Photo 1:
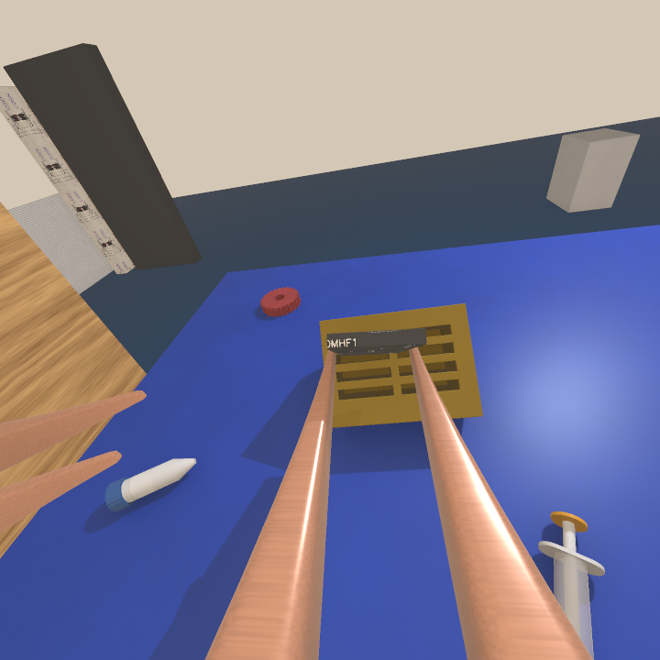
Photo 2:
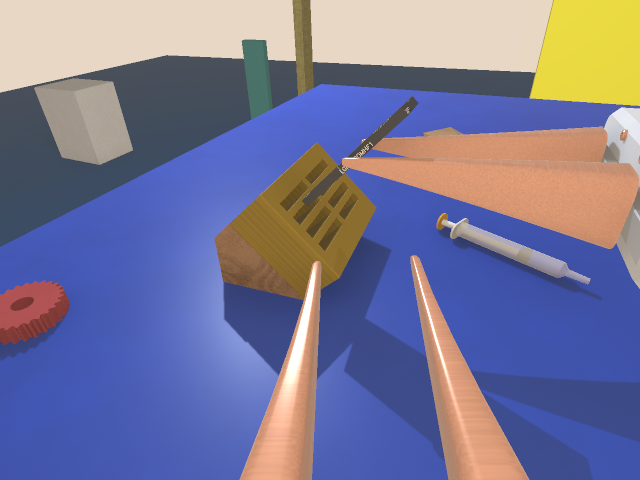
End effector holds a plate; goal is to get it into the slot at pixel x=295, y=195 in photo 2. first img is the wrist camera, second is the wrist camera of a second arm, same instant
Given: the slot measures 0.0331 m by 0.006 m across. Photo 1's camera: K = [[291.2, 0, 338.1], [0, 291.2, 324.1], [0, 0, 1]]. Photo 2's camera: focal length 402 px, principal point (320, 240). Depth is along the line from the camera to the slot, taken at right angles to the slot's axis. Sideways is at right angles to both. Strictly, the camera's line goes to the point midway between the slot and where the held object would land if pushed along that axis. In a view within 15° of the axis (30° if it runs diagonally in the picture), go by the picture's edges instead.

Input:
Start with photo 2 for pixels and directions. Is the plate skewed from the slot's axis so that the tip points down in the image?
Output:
yes

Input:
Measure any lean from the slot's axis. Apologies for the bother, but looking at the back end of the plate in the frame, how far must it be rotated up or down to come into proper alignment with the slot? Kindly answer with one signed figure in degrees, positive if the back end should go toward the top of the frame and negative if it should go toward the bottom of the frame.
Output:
-2°

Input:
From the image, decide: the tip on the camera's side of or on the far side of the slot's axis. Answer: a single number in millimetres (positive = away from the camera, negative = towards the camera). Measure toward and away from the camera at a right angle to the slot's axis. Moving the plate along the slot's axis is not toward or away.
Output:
5.8

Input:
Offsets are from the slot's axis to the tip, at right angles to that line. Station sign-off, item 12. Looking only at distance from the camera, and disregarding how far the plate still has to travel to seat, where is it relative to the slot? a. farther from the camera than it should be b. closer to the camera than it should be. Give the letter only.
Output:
a

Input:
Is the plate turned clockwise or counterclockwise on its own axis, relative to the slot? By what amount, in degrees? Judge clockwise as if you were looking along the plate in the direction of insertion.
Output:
3 degrees clockwise

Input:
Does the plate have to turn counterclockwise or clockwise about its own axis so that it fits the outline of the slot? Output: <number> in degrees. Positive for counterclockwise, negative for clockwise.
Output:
3

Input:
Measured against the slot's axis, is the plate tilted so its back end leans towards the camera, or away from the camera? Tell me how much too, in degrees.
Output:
3 degrees away

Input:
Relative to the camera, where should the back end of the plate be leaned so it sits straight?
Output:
Toward the camera
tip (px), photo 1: (369, 350)
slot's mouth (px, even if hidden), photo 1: (359, 339)
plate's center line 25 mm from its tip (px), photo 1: (370, 347)
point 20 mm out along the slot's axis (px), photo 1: (357, 337)
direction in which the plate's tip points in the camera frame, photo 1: [0.07, 0.14, 0.99]
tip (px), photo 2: (314, 193)
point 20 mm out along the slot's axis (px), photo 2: (316, 176)
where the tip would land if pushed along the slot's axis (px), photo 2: (306, 200)
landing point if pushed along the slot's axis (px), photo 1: (369, 350)

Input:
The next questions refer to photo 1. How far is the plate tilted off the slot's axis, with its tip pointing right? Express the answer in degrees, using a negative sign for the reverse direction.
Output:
-3
